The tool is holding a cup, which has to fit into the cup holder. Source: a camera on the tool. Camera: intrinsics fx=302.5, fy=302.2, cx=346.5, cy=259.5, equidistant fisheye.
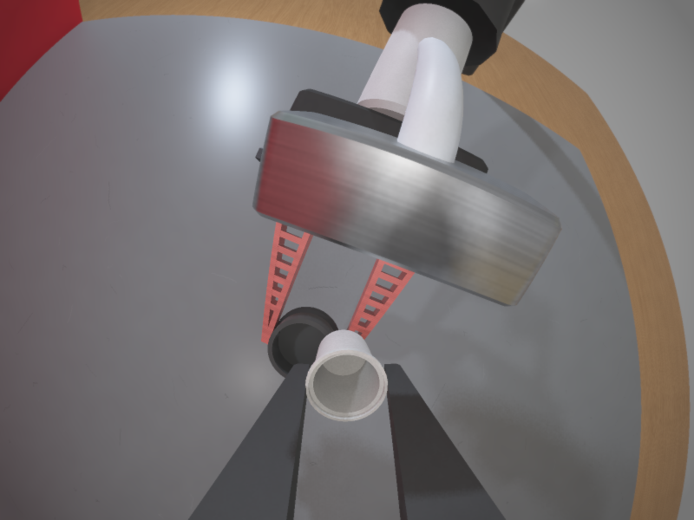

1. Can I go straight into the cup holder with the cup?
No. Tilt the cup's rear end 3.0 degrees left, pivoting on its leading end. Shift the cup 18.5 mm left and 5.0 mm away from the camera. Then slide it straight in.
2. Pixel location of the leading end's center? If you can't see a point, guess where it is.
(343, 353)
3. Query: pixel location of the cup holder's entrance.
(300, 351)
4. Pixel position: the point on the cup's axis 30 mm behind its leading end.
(346, 383)
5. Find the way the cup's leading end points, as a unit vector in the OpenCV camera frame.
[-0.05, -0.05, 1.00]
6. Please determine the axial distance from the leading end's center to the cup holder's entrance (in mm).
2.6 mm
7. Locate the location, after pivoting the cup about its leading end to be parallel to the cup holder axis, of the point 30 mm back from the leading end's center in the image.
(342, 381)
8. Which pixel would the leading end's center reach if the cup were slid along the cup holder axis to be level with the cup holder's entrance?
(343, 352)
